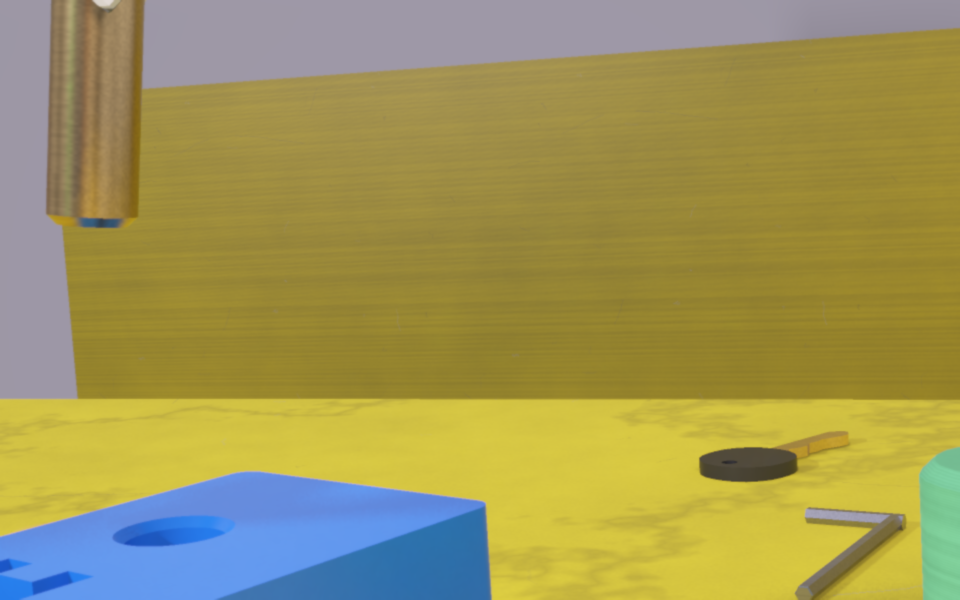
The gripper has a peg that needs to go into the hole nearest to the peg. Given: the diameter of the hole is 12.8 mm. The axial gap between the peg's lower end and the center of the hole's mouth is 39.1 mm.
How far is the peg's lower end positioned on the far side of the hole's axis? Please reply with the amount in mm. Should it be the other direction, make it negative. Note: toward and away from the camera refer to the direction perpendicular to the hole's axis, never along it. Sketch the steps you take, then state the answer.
Tip at (91, 225), hole at (174, 530)
Gap along the axis ≈ 39.1 mm
Pushed straight in, it lands at (119, 537)
Its miss has a component of 0.6 px towards the camera
Scale that way ≈ 1.86 px/mm
Offset = 0.6 / 1.86 = 0.3 mm
Answer: -0.3
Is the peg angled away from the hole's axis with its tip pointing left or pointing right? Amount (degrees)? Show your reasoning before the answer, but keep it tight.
Tip at (91, 225)
20 mm back along its center line: (96, 60)
If it were straight, that would be at (77, 60)
The difference has a component of 19.0 px right
At about 8.47 px/mm, that's 19.0 / 8.47 = 2.2 mm
Its top leans asin(2.2 / 20) = 6° that way, so its tip points left
Answer: 6° left
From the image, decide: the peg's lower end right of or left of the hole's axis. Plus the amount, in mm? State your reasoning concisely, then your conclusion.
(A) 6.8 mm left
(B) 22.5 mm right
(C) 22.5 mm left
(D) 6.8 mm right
Tip at (91, 225), hole at (174, 530)
Gap along the axis ≈ 39.1 mm
Pushed straight in, it lands at (119, 537)
Its miss has a component of 55.1 px left
Scale that way ≈ 8.15 px/mm
Offset = 55.1 / 8.15 = 6.8 mm
Answer: A
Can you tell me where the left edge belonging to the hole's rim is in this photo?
(122, 536)
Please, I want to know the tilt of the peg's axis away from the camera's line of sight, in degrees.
86
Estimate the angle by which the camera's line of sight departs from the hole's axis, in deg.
77
